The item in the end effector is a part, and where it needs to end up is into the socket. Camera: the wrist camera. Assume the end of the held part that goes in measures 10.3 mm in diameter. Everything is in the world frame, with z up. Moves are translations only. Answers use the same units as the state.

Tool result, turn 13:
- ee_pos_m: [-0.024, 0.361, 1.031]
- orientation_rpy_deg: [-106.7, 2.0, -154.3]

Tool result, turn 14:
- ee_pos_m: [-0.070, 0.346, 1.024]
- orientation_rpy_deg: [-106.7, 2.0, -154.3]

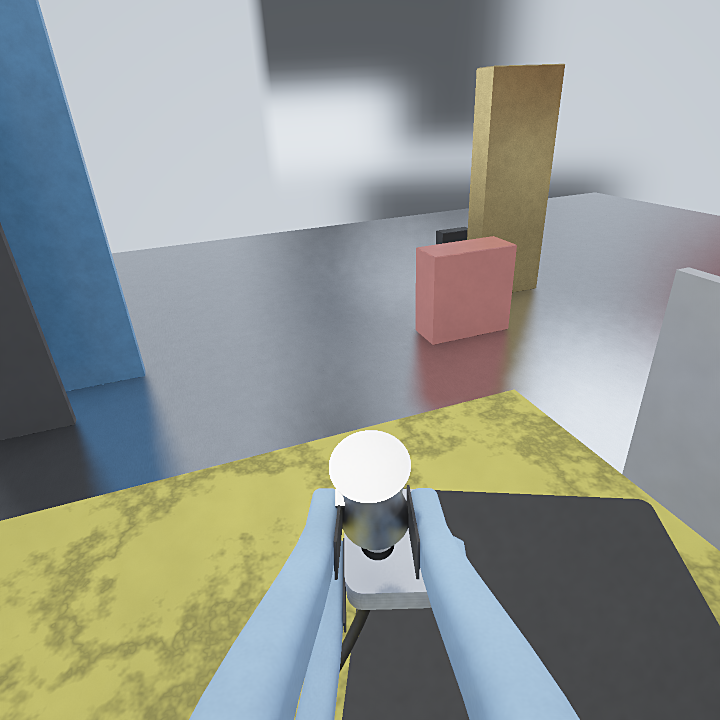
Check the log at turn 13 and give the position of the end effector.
[-0.024, 0.361, 1.031]
